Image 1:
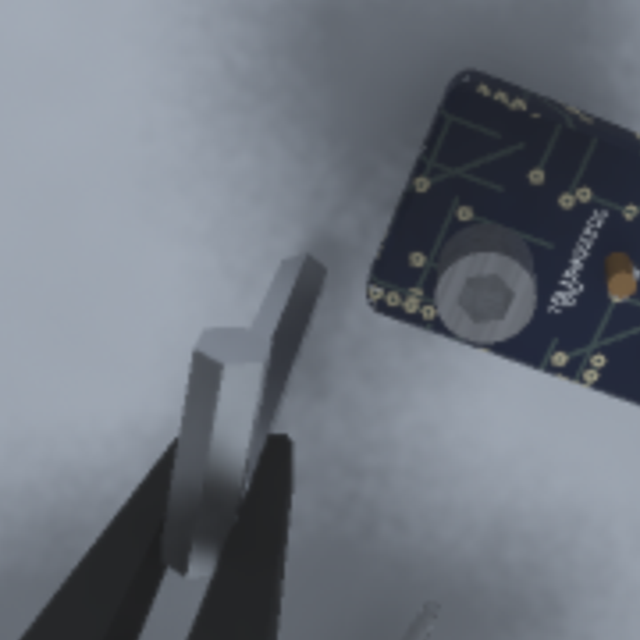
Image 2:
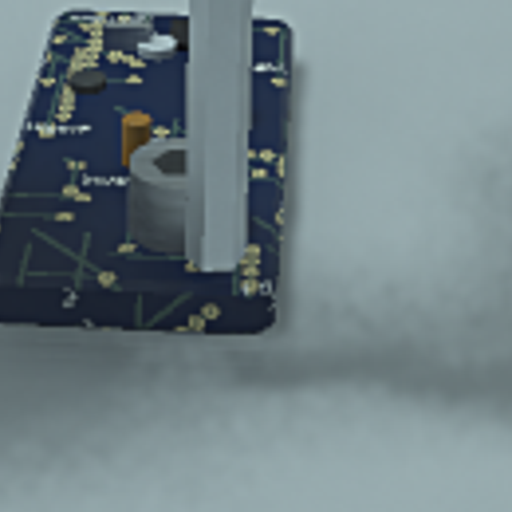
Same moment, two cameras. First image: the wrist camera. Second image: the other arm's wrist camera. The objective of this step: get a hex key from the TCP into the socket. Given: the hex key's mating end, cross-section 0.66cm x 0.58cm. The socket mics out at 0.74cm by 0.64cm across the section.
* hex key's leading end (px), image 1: [303, 275]
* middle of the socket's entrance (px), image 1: [486, 298]
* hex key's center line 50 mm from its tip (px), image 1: [201, 524]
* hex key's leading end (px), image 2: [215, 258]
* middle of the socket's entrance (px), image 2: [181, 162]
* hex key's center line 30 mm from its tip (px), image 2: [220, 17]
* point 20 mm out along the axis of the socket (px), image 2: [183, 10]
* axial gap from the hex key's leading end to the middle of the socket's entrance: 0.3 mm
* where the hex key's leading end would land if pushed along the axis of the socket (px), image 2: [215, 260]
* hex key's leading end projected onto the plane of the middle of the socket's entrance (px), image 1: [303, 274]
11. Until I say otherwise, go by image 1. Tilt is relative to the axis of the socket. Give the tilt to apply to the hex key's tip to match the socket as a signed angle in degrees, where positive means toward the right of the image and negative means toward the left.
-3°
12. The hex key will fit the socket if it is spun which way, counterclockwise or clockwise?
clockwise
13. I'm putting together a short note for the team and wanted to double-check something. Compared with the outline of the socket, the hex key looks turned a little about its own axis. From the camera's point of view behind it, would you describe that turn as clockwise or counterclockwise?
Counterclockwise
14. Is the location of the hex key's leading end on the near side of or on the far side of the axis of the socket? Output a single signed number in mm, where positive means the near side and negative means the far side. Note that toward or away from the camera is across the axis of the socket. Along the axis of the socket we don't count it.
0.1
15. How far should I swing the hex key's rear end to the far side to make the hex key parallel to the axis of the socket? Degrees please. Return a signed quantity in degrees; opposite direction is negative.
1
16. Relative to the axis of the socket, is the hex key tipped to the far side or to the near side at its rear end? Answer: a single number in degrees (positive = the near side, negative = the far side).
1
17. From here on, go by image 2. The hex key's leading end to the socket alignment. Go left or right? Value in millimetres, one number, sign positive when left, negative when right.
4.1
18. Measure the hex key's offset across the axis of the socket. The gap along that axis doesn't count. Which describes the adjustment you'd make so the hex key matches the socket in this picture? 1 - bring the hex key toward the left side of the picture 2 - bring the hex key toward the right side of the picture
1
